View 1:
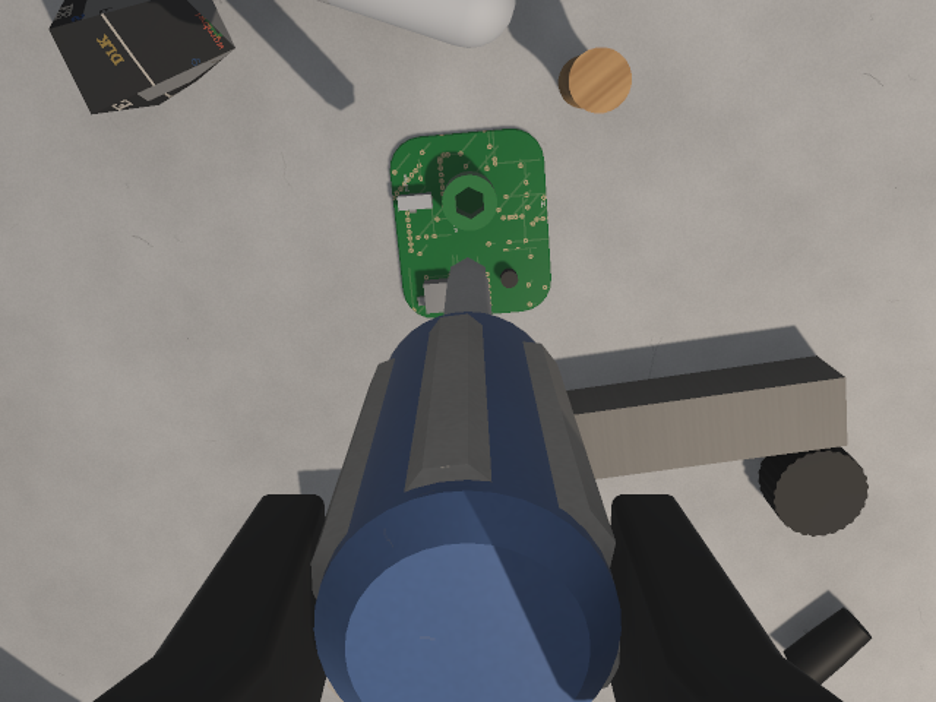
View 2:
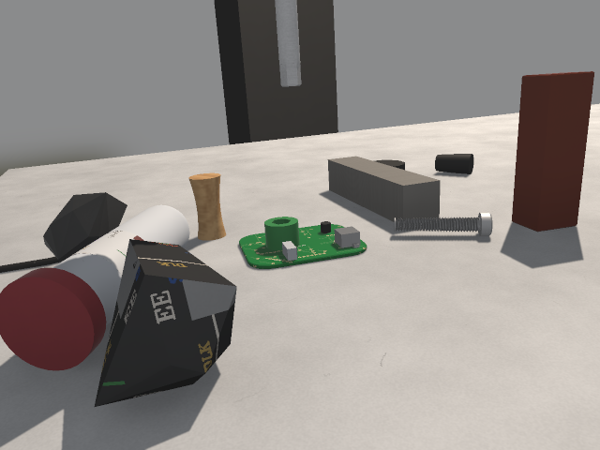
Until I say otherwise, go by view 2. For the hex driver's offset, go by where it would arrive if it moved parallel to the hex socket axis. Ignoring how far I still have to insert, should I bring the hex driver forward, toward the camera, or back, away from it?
I should bring it forward.
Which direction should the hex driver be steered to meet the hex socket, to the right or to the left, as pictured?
It should be steered to the left.
